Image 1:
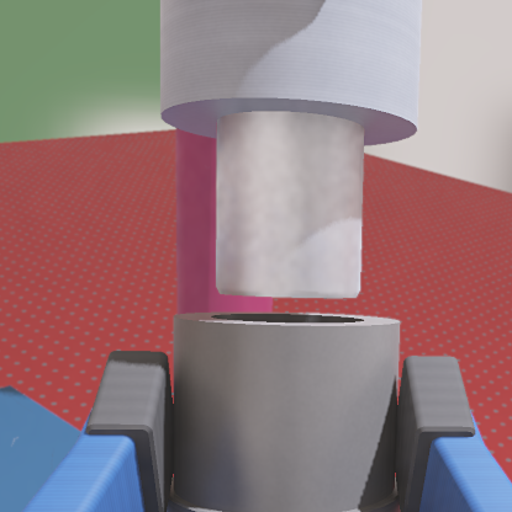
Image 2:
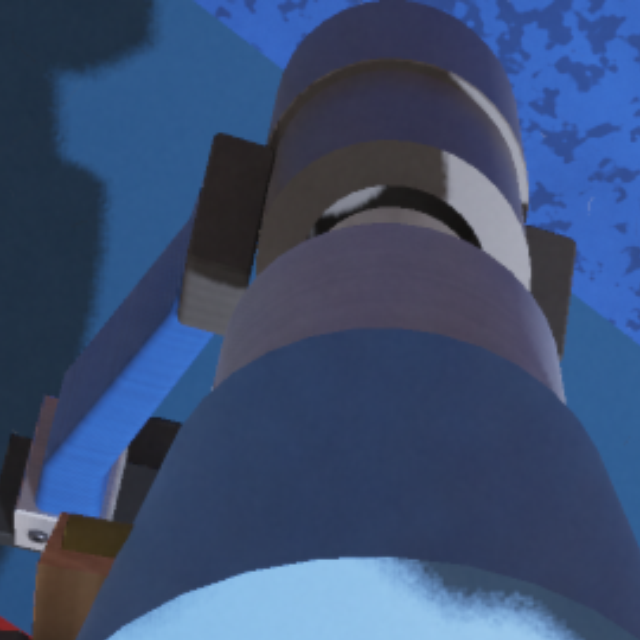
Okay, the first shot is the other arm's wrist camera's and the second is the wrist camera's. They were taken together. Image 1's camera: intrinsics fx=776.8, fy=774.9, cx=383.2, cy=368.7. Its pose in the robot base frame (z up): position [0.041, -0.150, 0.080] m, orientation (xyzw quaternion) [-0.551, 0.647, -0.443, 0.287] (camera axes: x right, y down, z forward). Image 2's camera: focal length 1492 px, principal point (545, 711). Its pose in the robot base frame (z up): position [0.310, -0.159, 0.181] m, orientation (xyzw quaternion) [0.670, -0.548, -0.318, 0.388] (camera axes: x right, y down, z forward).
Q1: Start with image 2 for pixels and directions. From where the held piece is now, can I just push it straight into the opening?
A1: Yes. It's lined up and straight, so push it straight in.
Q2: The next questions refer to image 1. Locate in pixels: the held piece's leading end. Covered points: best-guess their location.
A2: (288, 295)
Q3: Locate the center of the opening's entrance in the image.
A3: (288, 318)
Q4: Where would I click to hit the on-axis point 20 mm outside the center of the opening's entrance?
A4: (290, 197)
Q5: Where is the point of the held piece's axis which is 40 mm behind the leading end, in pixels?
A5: (292, 46)
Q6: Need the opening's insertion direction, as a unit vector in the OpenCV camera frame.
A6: [-0.03, 0.99, 0.12]
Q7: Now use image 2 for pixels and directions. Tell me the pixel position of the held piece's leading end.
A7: (393, 290)
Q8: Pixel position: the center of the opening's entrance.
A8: (394, 277)
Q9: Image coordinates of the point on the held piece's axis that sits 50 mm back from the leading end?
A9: (389, 486)
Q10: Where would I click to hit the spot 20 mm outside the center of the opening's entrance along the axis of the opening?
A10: (393, 344)
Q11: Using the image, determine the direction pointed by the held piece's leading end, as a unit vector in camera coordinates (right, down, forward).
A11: [-0.07, -0.65, 0.76]
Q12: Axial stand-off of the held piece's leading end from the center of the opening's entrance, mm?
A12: 3.8 mm
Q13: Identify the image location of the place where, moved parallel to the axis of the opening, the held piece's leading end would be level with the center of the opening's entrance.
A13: (393, 278)
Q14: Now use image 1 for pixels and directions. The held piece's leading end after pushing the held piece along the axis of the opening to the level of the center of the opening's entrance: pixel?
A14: (288, 318)
